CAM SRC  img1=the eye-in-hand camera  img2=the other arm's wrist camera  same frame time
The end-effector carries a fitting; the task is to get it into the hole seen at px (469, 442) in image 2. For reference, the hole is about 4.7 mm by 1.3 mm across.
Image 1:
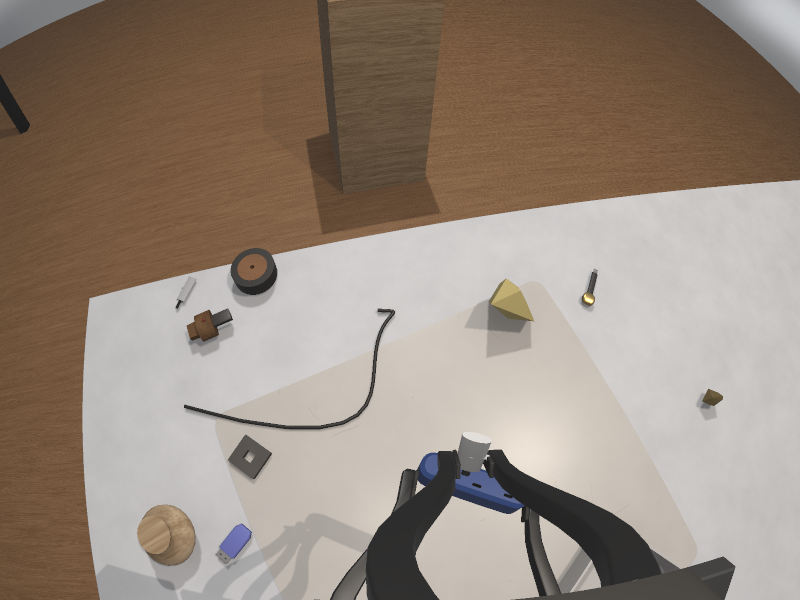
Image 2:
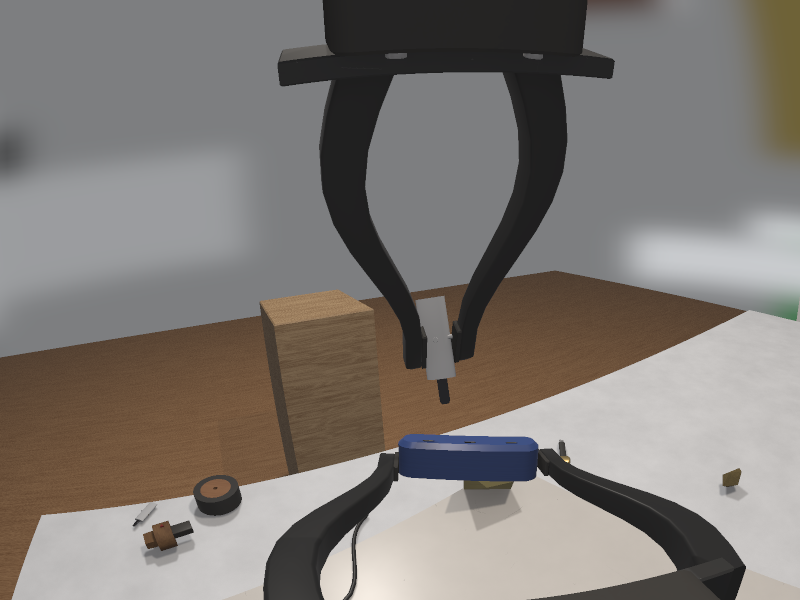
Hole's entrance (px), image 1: [476, 485]
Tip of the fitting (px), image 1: [464, 475]
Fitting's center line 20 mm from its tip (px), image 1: [469, 459]
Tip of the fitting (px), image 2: [445, 403]
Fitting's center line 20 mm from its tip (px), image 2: [438, 356]
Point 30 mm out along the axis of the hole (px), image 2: [471, 373]
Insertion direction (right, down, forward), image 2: [0.01, 1.00, 0.02]
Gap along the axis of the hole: 17.8 mm
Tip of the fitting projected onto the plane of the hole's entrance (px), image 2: [444, 444]
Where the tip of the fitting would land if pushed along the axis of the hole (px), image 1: [456, 485]
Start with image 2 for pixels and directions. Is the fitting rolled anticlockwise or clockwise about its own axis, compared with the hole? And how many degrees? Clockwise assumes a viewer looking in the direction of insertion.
Can't tell exactly from this view: probably between 20 deg clockwise and 11 deg anticlockwise. A closer look or another angle would help.
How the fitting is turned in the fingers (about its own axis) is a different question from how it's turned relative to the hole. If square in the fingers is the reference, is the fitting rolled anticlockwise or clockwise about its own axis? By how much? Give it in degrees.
Unclear from this view: probably between 36 deg clockwise and 5 deg clockwise. I'd look again from closer, or from another side.
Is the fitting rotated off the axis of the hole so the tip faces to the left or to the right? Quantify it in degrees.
8 deg right
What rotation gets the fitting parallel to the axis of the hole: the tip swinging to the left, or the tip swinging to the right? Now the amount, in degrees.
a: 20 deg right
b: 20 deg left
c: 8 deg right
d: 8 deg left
d
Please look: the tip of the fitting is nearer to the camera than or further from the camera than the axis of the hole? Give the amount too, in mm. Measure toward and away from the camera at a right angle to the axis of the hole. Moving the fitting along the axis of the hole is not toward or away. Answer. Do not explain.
2.8 mm nearer
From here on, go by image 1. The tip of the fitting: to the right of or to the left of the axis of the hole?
Left
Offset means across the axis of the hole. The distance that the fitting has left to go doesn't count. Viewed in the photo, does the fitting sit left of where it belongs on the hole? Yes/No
Yes
